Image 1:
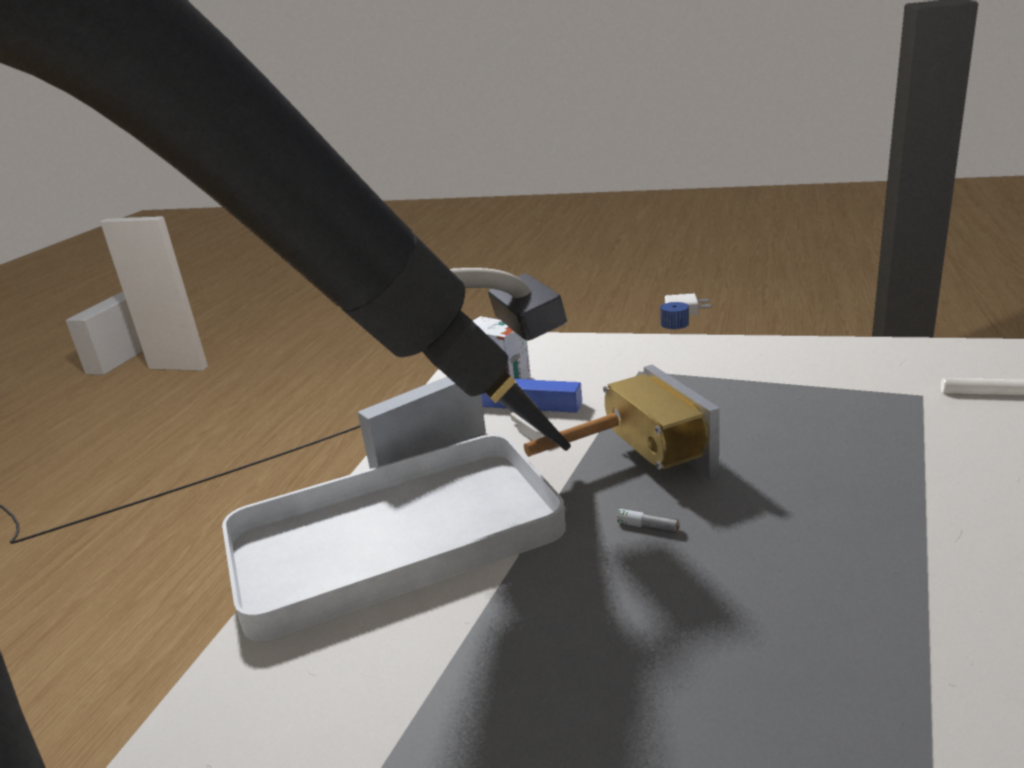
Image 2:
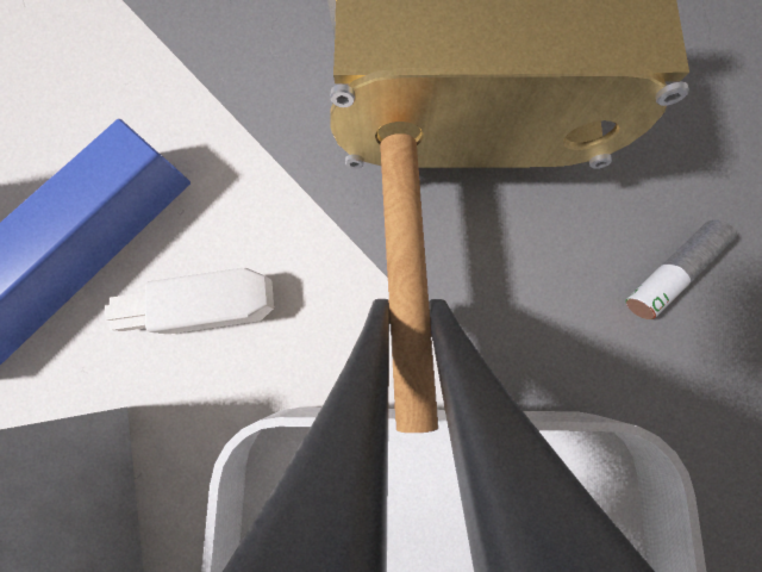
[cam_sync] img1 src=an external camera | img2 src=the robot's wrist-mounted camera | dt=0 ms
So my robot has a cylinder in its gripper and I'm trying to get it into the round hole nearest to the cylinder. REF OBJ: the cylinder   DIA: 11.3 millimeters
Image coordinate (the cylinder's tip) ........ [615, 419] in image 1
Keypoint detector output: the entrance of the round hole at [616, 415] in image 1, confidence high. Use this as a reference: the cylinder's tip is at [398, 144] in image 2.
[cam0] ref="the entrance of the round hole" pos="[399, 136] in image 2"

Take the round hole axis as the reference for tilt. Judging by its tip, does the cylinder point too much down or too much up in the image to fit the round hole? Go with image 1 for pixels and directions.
up
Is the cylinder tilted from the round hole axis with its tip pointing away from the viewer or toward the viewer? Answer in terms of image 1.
away
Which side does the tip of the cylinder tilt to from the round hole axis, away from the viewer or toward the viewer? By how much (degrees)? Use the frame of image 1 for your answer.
away, 3°
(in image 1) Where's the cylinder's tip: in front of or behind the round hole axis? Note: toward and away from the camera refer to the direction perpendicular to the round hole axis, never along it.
behind
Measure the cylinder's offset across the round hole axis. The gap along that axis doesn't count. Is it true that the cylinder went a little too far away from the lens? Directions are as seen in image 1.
Yes
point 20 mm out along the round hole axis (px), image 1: [594, 422]
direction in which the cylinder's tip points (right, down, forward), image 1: [0.89, -0.28, 0.36]
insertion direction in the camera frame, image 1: [0.92, -0.25, 0.31]
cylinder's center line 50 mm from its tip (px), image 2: [408, 303]
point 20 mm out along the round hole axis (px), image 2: [399, 198]
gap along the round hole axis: 1 mm
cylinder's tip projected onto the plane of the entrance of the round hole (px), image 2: [398, 143]
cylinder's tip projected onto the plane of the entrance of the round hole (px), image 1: [616, 419]
